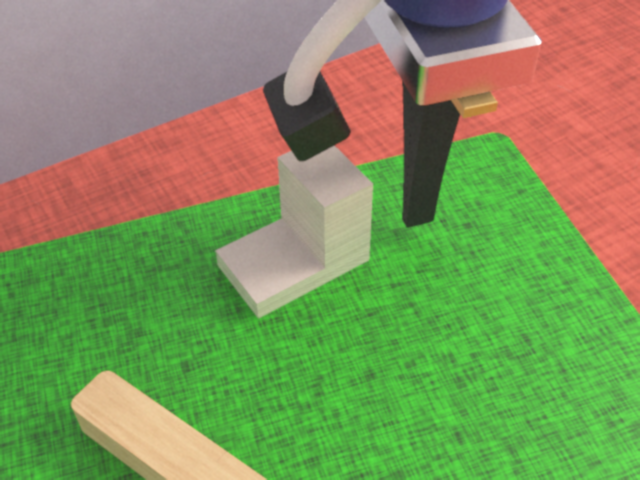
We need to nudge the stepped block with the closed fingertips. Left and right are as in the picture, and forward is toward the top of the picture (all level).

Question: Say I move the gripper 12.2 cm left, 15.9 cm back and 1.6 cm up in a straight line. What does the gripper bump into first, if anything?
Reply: The stepped block
